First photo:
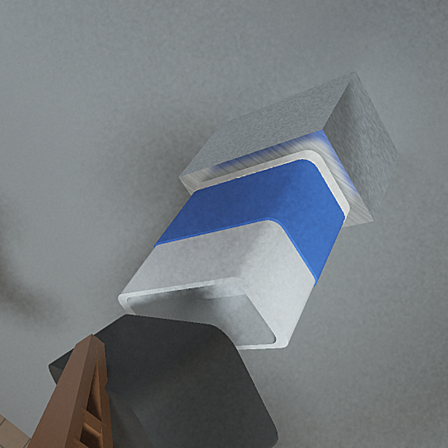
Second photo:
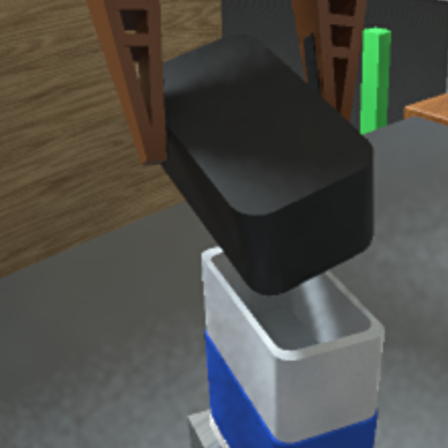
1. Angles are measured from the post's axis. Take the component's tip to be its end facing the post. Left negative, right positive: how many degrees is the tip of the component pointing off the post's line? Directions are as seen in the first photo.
21°
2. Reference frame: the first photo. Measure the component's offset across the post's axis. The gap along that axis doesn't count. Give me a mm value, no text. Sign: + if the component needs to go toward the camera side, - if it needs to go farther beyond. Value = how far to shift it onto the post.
-10.6
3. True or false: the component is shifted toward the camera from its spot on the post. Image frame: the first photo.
True
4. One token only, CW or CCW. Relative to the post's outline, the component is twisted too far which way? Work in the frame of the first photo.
CCW
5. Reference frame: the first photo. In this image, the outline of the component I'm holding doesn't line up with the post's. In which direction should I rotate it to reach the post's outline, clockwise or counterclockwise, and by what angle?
Clockwise, 5°.
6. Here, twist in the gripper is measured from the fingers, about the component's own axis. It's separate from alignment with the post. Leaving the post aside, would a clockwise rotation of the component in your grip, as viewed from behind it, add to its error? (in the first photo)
No
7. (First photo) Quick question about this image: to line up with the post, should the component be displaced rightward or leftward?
It should be displaced leftward.
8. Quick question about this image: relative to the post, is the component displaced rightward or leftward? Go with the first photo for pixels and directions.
It's displaced rightward.
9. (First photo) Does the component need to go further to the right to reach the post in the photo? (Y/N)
N
